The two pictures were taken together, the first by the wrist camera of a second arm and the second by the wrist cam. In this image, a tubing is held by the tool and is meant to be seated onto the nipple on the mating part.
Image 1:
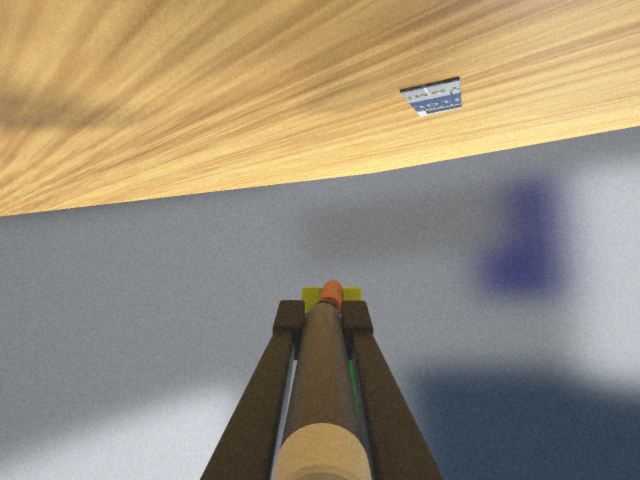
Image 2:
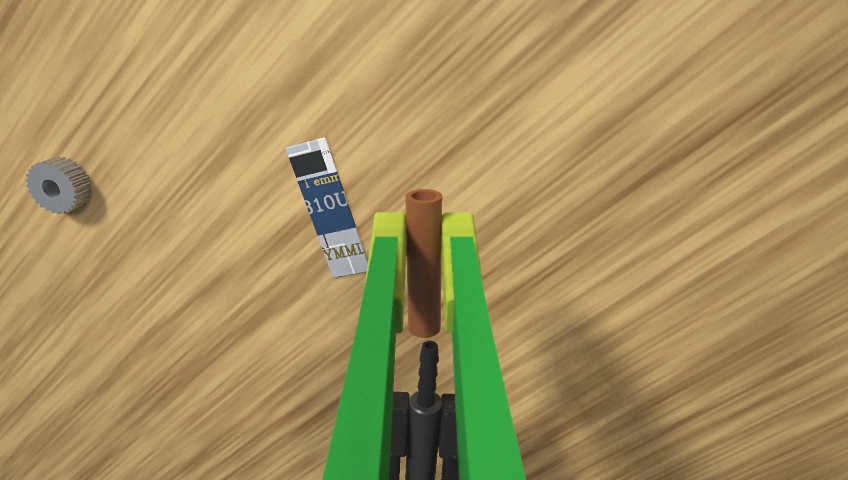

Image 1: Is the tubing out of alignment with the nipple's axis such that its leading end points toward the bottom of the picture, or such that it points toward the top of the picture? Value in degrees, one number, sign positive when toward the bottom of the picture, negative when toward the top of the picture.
+1

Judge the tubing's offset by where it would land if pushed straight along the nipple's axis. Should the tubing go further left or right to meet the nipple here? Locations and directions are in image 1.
left

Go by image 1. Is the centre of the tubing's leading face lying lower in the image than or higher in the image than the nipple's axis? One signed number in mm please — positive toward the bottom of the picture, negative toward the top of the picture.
+3.3

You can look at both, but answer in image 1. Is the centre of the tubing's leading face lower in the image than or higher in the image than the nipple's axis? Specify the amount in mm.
3.3 mm lower

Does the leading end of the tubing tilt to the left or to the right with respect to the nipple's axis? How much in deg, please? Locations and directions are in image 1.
3 degrees left
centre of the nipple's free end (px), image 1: (322, 306)
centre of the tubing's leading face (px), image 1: (328, 308)
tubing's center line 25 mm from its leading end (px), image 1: (330, 298)
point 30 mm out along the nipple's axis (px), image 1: (323, 295)
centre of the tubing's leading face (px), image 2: (424, 328)
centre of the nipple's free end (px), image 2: (430, 345)
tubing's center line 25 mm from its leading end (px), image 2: (424, 268)
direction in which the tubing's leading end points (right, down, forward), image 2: [0.00, 0.89, 0.45]
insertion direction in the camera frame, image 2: [-0.05, 0.88, 0.47]
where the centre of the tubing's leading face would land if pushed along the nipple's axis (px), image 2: (423, 351)
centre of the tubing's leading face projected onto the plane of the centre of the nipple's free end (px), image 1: (329, 313)

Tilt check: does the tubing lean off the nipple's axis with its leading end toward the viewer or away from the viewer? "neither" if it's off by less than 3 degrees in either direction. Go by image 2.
neither
